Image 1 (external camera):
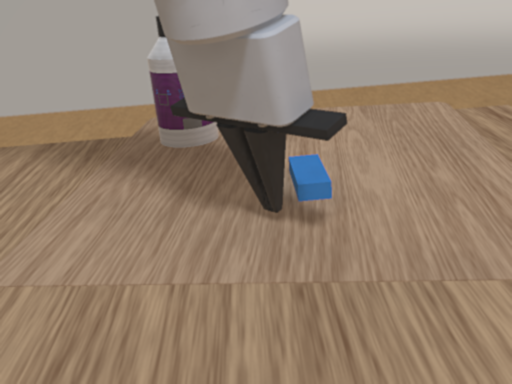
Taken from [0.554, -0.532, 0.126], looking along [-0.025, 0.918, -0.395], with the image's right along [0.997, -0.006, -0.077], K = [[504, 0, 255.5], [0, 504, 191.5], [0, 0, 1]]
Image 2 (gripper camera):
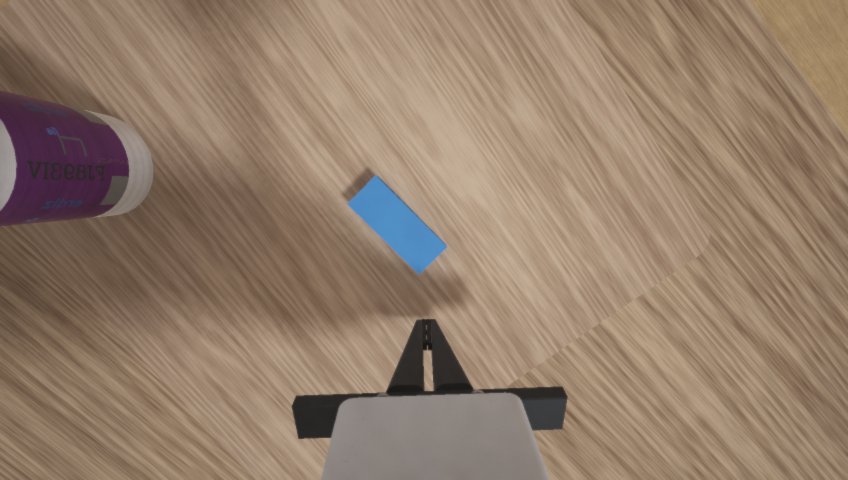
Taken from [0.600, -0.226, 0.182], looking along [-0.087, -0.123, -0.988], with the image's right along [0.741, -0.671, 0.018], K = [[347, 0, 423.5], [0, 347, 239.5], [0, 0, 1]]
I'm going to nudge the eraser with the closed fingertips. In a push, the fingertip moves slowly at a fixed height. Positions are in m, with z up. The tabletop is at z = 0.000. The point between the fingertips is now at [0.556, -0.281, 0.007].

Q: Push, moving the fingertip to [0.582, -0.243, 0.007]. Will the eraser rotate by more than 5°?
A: Yes
